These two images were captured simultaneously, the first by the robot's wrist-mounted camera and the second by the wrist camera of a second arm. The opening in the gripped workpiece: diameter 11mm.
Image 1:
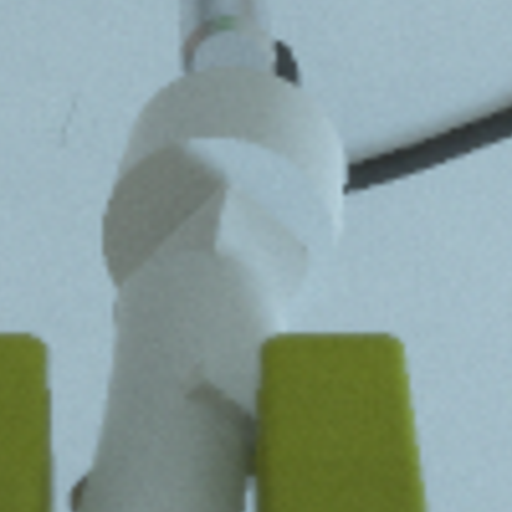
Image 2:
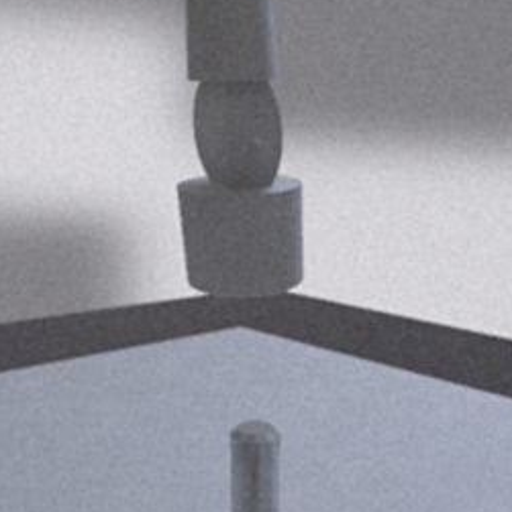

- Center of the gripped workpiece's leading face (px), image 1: (234, 166)
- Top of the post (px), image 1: (228, 64)
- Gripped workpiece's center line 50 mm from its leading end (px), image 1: (173, 458)
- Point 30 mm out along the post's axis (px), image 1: (238, 191)
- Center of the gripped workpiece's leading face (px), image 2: (246, 279)
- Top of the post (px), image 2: (255, 427)
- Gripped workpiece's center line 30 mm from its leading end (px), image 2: (233, 82)
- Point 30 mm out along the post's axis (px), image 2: (255, 270)
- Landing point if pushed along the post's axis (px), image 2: (246, 426)
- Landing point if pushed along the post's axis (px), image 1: (225, 49)
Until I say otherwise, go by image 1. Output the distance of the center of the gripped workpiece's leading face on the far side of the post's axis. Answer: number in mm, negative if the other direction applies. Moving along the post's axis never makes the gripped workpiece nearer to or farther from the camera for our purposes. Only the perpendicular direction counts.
-1.8
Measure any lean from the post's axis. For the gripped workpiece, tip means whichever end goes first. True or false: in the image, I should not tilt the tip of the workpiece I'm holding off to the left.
False
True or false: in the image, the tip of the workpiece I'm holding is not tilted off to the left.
True
